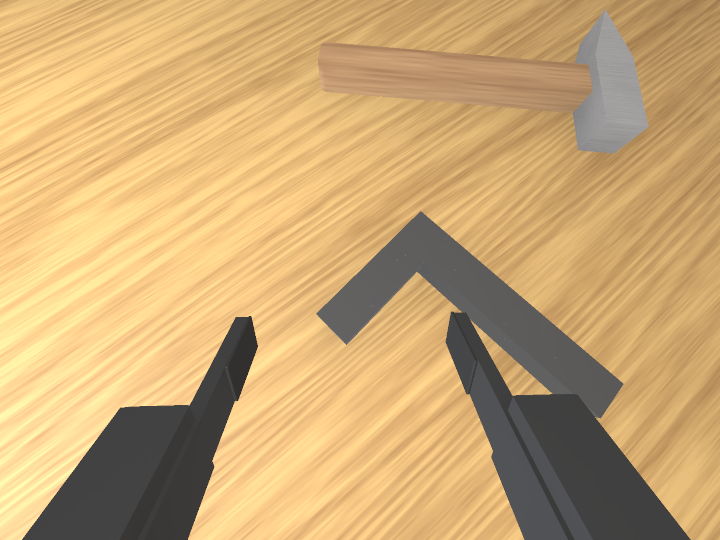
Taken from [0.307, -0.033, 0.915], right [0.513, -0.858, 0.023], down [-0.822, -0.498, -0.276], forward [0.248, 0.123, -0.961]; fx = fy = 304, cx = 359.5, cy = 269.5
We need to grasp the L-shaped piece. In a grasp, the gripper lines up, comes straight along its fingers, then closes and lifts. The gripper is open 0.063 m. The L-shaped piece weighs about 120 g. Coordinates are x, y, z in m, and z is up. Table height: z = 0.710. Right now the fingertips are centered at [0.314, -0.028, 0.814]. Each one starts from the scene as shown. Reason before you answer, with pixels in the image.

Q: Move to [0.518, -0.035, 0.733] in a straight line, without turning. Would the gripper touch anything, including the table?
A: Path of the gripper's tip: [352, 329] to [503, 104]
Height above the table: 0.104 m to 0.023 m
Nothing is in the way.
Answer: No

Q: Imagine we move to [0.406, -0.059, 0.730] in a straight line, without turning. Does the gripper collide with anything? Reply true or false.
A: Path of the gripper's tip: [352, 329] to [466, 243]
Height above the table: 0.104 m to 0.020 m
After 0.116 m, a finger hits the L-shaped piece at [409, 257].
Answer: true

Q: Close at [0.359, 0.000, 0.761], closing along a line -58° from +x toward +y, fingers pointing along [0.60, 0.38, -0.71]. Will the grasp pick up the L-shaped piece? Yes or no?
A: Open fingertips: [292, 239] and [408, 237]
Their height above the table: 0.051 m
Way in: clear.
Between the pads: nothing. They close 0.032 m to the side of it.
Answer: No

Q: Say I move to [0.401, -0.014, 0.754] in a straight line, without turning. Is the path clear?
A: Path of the gripper's tip: [352, 329] to [408, 197]
Height above the table: 0.104 m to 0.044 m
Nothing is in the way.
Answer: Yes.

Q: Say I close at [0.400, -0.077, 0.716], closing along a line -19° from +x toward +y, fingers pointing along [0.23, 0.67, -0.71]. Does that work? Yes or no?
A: Open fingertips: [446, 298] and [509, 241]
Their height above the table: 0.006 m
Way in: clear.
The fingers overlap it by 0.030 m from their tips.
Width at the pads: 0.024 m
Once gripped, the pads press on it head-on.
Weight: about 120 g
Center of mass: [455, 303]
The pads can hold that.
Answer: Yes

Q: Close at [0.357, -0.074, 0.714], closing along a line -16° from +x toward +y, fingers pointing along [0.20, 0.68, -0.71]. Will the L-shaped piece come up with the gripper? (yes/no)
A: Open fingertips: [412, 356] and [477, 291]
Their height above the table: 0.004 m
Way in: a finger hits the L-shaped piece at [525, 317].
Answer: no
